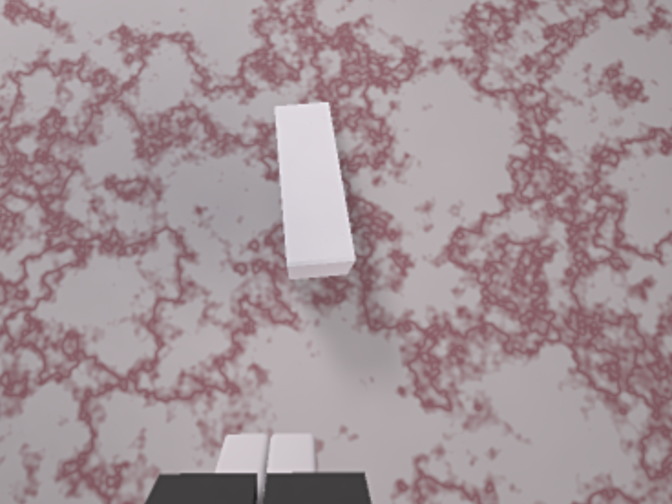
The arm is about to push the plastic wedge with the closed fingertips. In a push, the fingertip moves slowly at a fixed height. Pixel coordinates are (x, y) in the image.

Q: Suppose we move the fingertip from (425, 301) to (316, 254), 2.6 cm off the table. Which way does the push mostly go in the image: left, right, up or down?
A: left

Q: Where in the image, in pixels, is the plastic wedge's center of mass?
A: (312, 206)

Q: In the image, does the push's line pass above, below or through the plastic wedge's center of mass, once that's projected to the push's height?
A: Below it

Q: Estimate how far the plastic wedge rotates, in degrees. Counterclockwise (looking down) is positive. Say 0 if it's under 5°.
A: -29
